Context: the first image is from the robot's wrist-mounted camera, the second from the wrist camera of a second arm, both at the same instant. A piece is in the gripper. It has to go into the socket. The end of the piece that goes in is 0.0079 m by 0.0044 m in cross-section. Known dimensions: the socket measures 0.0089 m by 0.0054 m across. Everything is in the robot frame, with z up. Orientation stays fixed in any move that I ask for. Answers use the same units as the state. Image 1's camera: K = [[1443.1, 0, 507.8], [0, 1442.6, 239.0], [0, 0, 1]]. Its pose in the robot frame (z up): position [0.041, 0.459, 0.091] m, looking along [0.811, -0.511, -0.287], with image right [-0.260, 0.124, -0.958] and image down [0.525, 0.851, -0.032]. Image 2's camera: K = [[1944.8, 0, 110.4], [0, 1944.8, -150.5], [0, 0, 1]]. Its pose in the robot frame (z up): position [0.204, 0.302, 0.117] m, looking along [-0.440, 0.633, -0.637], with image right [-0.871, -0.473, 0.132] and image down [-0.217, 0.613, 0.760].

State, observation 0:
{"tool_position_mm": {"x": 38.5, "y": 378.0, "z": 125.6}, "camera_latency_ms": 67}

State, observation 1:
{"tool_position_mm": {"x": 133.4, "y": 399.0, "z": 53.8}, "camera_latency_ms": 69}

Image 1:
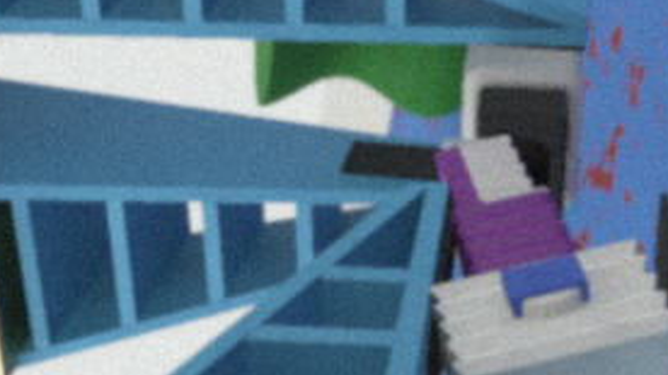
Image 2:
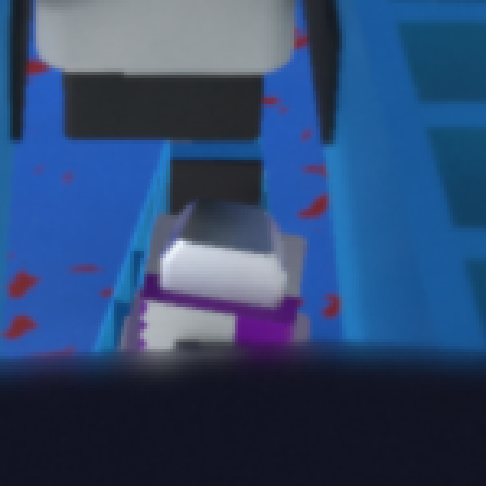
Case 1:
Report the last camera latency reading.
69 ms

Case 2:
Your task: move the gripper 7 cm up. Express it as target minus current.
{"x": 0.0, "y": 0.0, "z": 70.0}

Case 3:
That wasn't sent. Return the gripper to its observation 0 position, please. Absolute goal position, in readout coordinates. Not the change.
{"x": 38.5, "y": 378.0, "z": 125.6}

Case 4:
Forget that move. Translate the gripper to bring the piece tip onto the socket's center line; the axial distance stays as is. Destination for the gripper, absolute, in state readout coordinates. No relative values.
{"x": 136.1, "y": 401.7, "z": 49.0}
